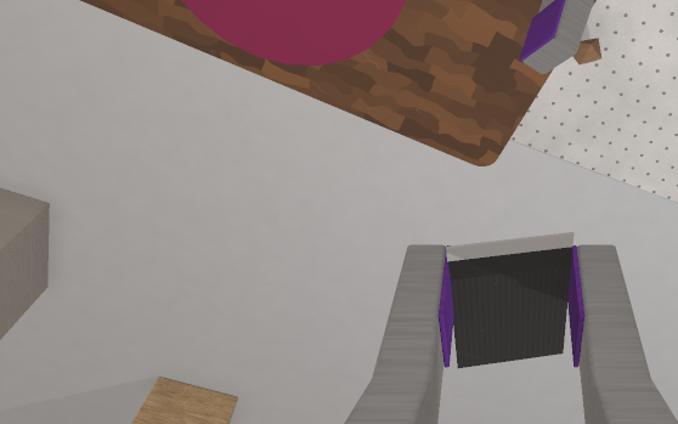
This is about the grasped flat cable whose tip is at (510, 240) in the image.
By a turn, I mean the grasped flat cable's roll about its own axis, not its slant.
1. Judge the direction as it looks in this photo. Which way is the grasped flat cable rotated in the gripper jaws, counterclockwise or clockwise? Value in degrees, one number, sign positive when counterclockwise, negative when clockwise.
8.6

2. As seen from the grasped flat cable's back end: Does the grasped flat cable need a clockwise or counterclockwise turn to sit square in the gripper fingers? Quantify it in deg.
Counterclockwise, 8.6°

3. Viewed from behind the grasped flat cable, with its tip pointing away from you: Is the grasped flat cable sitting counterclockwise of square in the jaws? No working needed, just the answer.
No

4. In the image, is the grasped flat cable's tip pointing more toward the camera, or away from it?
Toward
